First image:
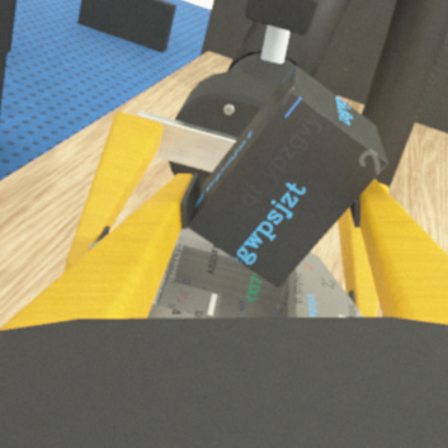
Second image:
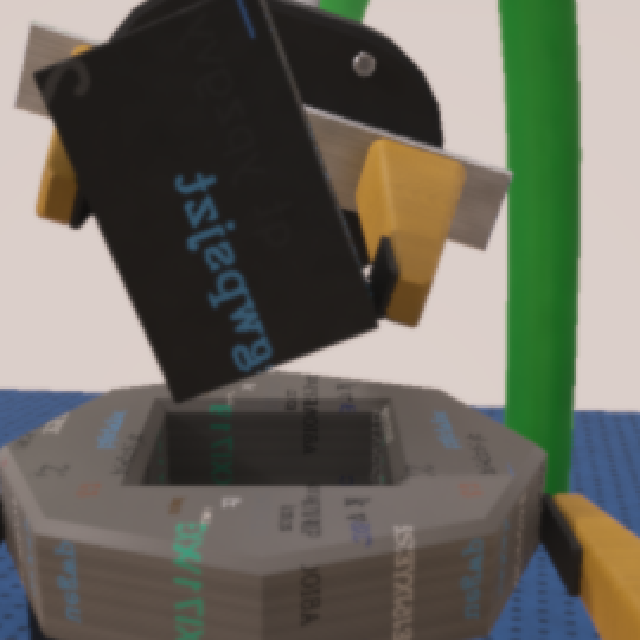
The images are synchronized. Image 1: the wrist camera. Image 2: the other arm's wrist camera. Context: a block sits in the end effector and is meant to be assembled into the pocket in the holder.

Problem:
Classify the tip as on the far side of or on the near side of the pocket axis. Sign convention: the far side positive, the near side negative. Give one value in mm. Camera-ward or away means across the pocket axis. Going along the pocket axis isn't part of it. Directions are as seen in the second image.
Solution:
-2
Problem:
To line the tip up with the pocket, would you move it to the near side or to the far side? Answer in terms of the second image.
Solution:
far side
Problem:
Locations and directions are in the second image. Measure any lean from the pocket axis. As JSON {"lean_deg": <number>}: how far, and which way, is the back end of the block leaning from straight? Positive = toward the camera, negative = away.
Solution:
{"lean_deg": -3}
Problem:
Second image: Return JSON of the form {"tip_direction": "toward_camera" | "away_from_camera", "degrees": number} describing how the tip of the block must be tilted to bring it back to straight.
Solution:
{"tip_direction": "away_from_camera", "degrees": 3}
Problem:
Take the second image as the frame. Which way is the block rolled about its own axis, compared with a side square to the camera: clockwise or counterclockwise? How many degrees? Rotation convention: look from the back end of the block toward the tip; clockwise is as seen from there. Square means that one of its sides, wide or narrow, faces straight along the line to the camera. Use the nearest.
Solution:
clockwise, 6 deg
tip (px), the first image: (238, 232)
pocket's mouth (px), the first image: (230, 282)
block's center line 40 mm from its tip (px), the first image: (322, 130)
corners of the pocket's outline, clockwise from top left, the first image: (180, 238), (290, 267), (289, 334), (156, 300)
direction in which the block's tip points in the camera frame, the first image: [-0.60, 0.74, 0.29]
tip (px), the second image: (280, 343)
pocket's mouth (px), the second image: (269, 437)
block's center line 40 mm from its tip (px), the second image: (176, 82)
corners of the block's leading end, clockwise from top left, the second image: (196, 355), (370, 289), (380, 328), (175, 405)
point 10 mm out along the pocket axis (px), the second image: (269, 376)
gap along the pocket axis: 16 mm
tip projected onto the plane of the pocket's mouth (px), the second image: (280, 441)
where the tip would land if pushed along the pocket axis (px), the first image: (225, 277)
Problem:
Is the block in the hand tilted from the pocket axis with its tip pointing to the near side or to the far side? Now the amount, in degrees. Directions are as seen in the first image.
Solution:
far side, 1 deg
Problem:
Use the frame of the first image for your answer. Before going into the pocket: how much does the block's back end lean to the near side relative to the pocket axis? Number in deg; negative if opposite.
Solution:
+1
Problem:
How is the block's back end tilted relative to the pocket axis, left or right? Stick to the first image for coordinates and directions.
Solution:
right
